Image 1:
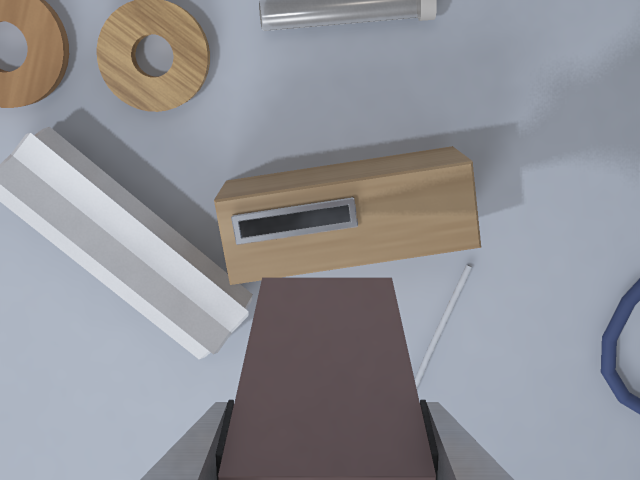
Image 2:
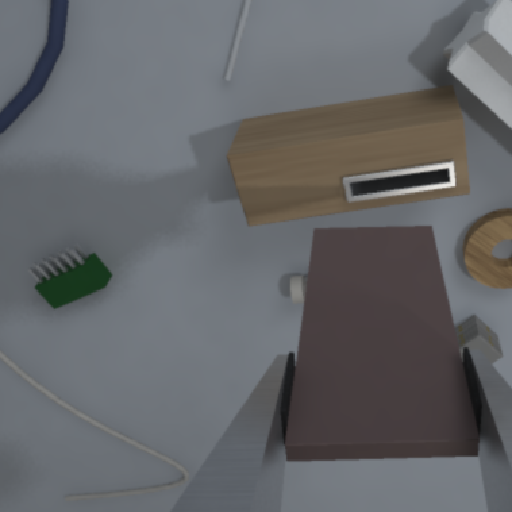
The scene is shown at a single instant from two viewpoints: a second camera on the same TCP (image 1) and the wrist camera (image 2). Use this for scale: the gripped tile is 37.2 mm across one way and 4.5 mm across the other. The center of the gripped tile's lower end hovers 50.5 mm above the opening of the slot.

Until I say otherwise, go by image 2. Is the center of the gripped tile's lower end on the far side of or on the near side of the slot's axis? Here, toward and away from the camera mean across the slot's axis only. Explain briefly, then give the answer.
Image 2: leading end at (373, 233), slot at (399, 182)
Image 1: leading end at (327, 284), slot at (294, 221)
Let g be the gap along the axis, d the offset away from image 2's camera, and s the offset to the right in image 2
s ≈ -10.0 mm
In image 2 it looks 15.0 mm out along the axis: 0.44 g + 0.9 d + 0.04 s = 15.0
In image 1 it looks 17.1 mm out along the axis: 0.22 g - 0.96 d + 0.14 s = 17.1
Solving: g = 50.7 mm, d = -7.7 mm
So: near side
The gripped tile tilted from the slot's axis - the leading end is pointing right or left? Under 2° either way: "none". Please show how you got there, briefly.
Leading end at (373, 233)
50 mm back along its center line: (376, 321)
If it were straight, that would be at (373, 332)
The difference has a component of 4.1 px right
At about 3.96 px/mm, that's 4.1 / 3.96 = 1.0 mm
Its rear end leans asin(1.0 / 50) = 1° that way, so its leading end points left
So: none
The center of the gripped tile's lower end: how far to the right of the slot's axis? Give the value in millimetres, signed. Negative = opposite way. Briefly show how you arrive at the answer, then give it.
Leading end at (373, 233), slot at (399, 182)
Gap along the axis ≈ 50.5 mm
Pushed straight in, it lands at (372, 166)
Its miss has a component of 26.1 px left
Scale that way ≈ 2.6 px/mm
Offset = 26.1 / 2.6 = 10.0 mm
So: -10.0
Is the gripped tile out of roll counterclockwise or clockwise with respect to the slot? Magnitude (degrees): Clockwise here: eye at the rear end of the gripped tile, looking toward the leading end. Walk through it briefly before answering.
Across its leading end, its midline runs from (314, 234) to (431, 231)
Matched to the slot, that would run from (315, 242) to (431, 223)
So it's rolled about 8° clockwise
So: clockwise, 8°
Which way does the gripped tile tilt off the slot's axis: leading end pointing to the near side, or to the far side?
far side
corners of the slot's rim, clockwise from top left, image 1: (238, 221), (348, 205), (350, 221), (241, 238)
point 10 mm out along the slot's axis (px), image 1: (294, 228)
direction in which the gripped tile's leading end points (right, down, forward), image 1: [0.00, -0.32, 0.95]
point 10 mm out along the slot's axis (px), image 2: (400, 194)
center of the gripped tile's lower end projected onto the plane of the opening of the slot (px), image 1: (324, 241)
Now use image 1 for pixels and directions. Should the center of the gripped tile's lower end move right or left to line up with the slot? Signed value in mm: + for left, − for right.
10.3
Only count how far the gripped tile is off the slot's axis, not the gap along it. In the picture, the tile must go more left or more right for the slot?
More left
